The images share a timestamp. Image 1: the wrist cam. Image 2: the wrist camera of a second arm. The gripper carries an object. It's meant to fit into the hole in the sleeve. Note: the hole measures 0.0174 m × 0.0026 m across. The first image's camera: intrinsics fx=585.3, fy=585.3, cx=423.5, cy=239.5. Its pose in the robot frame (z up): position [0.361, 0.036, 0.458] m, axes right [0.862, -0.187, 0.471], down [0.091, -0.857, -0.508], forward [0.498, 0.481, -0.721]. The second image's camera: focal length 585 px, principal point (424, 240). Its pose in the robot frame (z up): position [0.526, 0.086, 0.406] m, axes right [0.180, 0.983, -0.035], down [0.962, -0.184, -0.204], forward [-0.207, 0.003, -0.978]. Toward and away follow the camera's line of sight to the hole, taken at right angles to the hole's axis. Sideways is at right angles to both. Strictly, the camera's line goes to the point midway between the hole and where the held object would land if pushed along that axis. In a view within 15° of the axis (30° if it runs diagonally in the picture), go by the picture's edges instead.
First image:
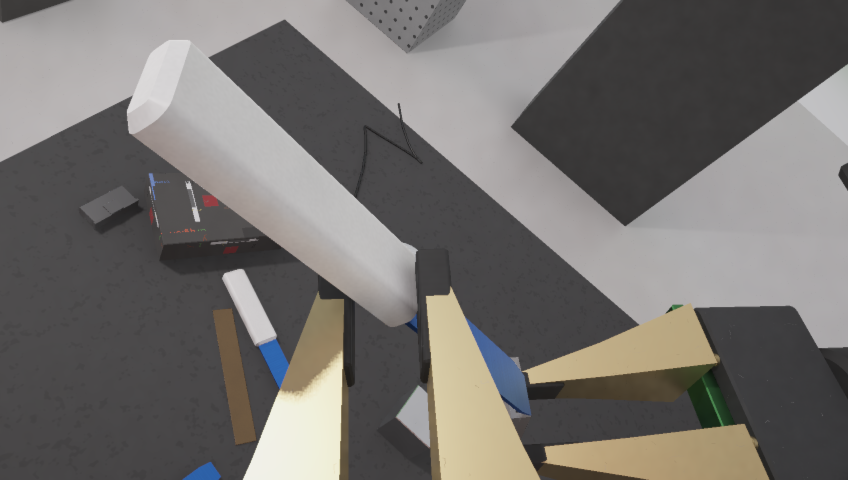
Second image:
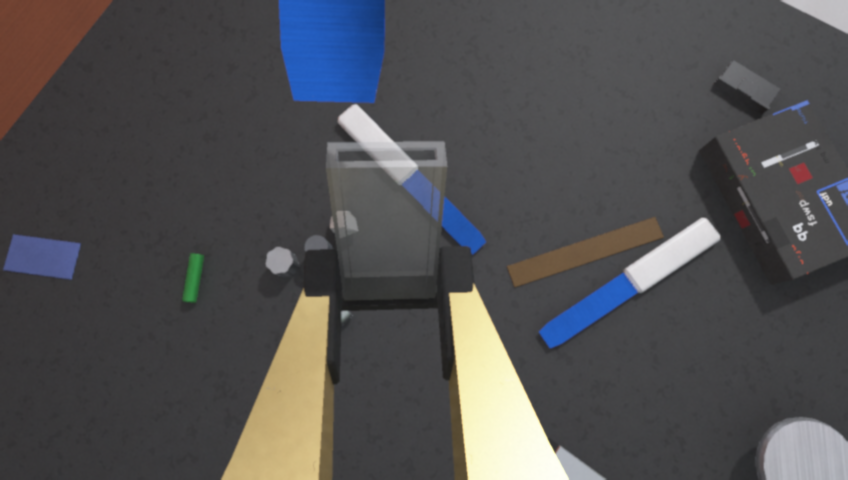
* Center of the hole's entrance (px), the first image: (515, 386)
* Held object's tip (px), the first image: (526, 395)
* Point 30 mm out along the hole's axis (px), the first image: (531, 343)
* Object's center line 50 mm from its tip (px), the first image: (449, 329)
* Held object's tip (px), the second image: (334, 101)
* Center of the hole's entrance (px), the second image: (386, 154)
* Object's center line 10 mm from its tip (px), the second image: (333, 35)
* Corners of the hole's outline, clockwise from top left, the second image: (337, 149), (434, 148), (435, 158), (337, 160)
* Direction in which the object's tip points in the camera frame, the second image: [-0.03, 0.94, 0.33]
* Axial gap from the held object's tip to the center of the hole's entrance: 12.0 mm
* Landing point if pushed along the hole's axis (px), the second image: (340, 155)
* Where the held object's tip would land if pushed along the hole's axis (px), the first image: (520, 410)

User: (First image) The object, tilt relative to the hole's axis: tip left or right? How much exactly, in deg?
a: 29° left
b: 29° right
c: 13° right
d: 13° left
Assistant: b

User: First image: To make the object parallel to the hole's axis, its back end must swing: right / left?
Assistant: Right

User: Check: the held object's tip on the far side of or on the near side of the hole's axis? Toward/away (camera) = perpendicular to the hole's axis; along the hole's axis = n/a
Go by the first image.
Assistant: Near side

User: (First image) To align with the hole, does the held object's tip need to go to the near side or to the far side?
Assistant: Far side

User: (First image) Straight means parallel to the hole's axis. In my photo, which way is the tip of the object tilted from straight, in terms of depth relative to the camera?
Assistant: Away from the camera

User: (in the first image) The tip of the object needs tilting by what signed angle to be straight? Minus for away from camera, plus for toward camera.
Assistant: +17°

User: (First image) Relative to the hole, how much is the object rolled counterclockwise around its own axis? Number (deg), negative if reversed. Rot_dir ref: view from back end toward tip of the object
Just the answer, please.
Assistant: -2

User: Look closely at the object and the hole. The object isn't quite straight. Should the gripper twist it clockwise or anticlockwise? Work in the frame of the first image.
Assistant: anticlockwise

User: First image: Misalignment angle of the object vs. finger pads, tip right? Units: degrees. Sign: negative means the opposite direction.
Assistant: +33
